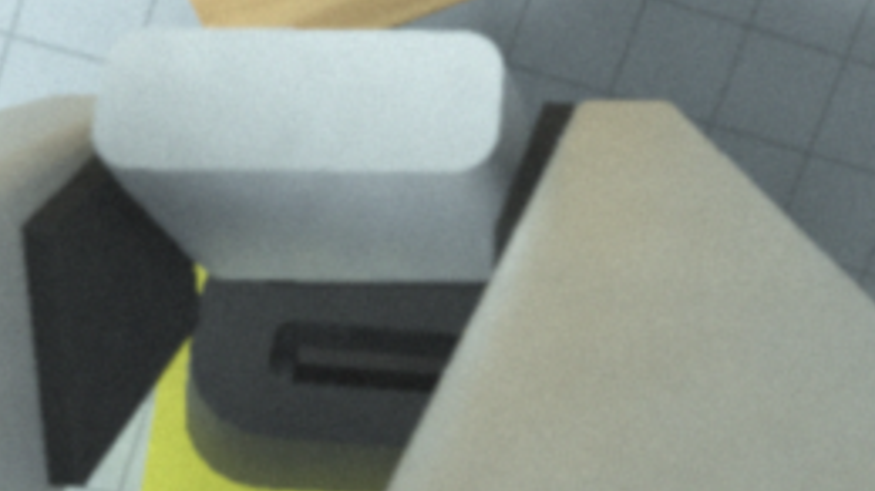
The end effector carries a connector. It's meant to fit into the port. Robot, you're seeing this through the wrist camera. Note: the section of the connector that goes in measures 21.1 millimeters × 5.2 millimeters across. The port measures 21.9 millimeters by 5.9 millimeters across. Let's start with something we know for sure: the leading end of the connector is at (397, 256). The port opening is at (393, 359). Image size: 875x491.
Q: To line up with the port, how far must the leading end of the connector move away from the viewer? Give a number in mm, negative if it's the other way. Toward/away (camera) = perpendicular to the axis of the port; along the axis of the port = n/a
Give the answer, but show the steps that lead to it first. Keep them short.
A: Leading end at (397, 256), port at (393, 359)
Gap along the axis ≈ 30.6 mm
Pushed straight in, it lands at (358, 381)
Its miss has a component of 30.9 px toward the viewer
Scale that way ≈ 10.56 px/mm
Offset = 30.9 / 10.56 = 2.9 mm
Final answer: +2.9
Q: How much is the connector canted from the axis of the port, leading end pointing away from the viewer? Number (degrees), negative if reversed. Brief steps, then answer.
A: Leading end at (397, 256)
30 mm back along its center line: (313, 120)
If it were straight, that would be at (451, 85)
The difference has a component of 65.2 px toward the viewer
At about 13.9 px/mm, that's 65.2 / 13.9 = 4.7 mm
Its rear end leans asin(4.7 / 30) = 9° that way, so its leading end points away from the viewer
Final answer: +9
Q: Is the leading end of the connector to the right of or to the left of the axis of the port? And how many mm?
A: left, 2.4 mm
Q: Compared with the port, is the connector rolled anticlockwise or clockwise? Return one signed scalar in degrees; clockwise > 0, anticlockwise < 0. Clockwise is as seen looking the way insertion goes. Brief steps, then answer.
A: Across its leading end, its midline runs from (260, 255) to (533, 257)
Matched to the port, that would run from (260, 255) to (533, 257)
So it's rolled about 0°
Final answer: 0
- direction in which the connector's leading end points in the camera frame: [-0.05, 0.39, 0.92]
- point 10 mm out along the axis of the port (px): (406, 321)
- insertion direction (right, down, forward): [-0.32, 0.46, 0.83]
